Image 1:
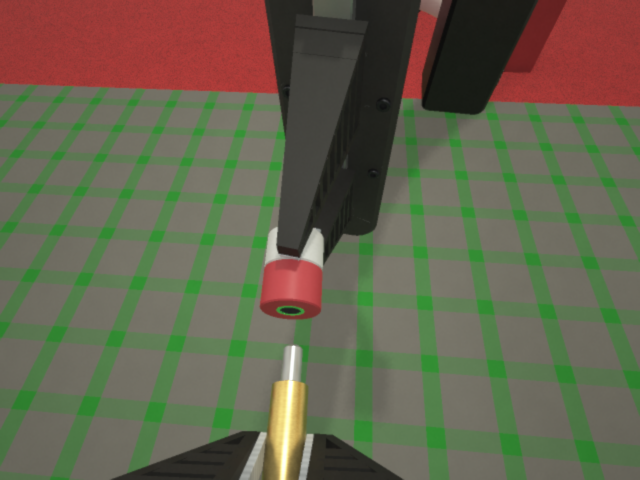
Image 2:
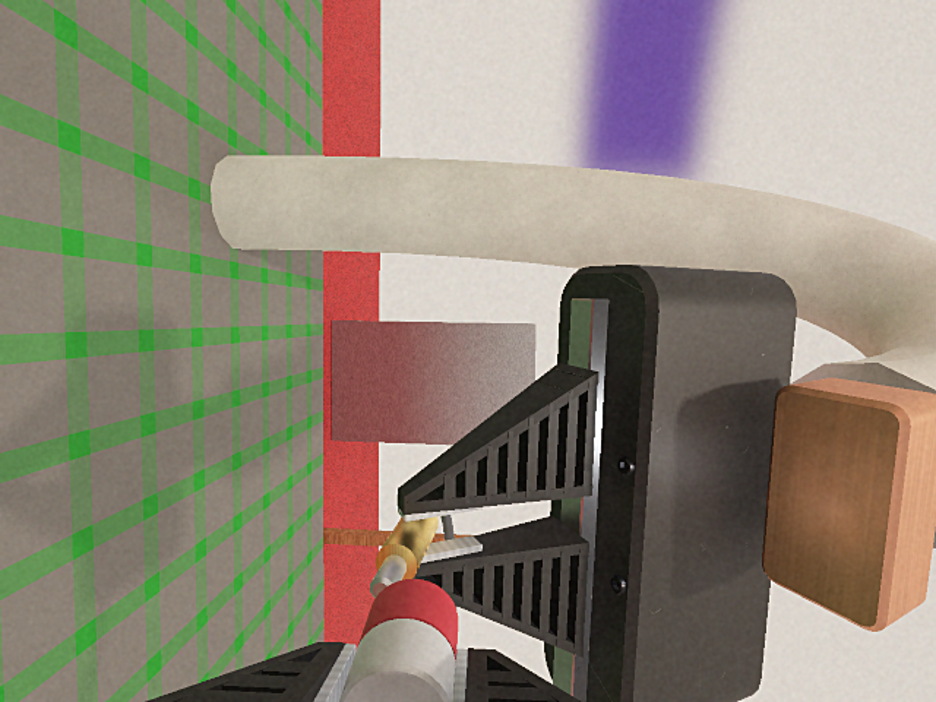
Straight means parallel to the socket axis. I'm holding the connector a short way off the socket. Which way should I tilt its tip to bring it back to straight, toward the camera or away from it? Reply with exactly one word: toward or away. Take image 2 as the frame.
toward
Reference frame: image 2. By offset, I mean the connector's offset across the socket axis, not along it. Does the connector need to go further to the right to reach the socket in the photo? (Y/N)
Y
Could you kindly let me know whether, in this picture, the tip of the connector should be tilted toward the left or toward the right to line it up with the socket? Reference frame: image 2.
The tip should be tilted toward the right.
